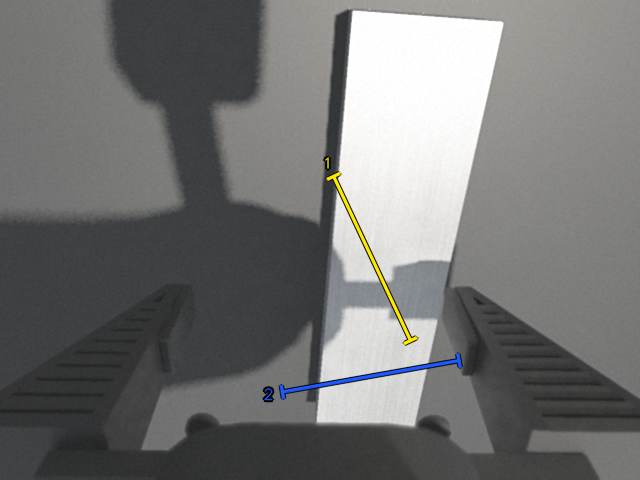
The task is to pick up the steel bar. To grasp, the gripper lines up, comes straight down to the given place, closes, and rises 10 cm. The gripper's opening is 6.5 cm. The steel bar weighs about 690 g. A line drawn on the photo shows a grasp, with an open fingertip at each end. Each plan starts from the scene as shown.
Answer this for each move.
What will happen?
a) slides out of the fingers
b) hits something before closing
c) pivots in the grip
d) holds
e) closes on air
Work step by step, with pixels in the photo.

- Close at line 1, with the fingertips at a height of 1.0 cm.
Open fingertips: (333, 176) and (410, 340)
Way in: a finger hits the steel bar at (429, 355).
Answer: b

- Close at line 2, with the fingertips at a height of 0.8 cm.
Open fingertips: (282, 391) and (458, 360)
Way in: clear.
The fingers overlap it by 1.1 cm from their tips.
Width at the pads: 3.8 cm
Once gripped, the pads press on it about 15° from head-on.
Weight: about 690 g
Center of mass: (385, 257), 5.1 cm horizontally from the middle of where it's gripped
That's more twist than the pads can resist.
Answer: c
